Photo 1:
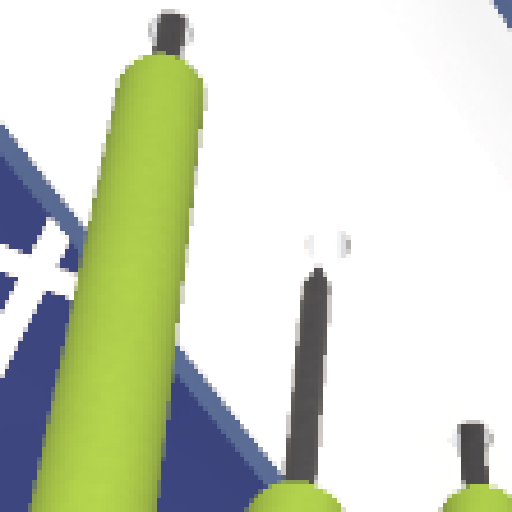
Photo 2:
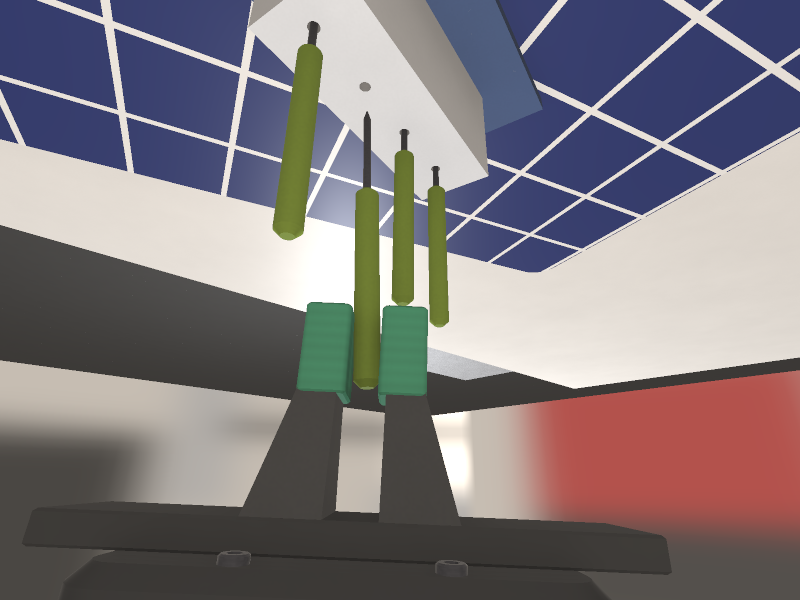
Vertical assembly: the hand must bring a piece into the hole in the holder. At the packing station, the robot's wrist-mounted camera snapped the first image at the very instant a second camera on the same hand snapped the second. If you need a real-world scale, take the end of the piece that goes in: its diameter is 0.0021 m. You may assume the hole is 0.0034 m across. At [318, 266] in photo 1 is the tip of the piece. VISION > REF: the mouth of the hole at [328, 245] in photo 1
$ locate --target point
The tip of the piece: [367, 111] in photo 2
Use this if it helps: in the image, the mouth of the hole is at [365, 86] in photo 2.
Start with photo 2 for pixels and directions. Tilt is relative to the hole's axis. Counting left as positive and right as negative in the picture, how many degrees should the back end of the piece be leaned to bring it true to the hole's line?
2°
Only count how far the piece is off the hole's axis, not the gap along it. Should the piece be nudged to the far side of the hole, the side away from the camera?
No
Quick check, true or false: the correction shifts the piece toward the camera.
True
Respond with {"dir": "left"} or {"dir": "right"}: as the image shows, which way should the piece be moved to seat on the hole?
{"dir": "left"}
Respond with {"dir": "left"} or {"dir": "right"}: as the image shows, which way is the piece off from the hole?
{"dir": "right"}
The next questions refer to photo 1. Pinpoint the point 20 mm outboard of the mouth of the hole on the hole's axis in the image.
[327, 395]
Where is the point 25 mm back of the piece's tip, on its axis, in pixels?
[300, 475]
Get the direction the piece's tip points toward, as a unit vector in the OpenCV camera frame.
[0.05, -0.44, 0.90]
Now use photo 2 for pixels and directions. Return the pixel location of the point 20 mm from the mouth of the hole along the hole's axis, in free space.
[361, 140]
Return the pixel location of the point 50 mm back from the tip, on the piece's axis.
[367, 262]
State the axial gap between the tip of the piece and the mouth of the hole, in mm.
7.0 mm
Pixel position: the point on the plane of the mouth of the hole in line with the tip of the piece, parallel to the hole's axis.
[368, 93]
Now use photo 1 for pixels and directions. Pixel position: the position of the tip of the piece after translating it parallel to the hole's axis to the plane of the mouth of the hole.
[319, 218]
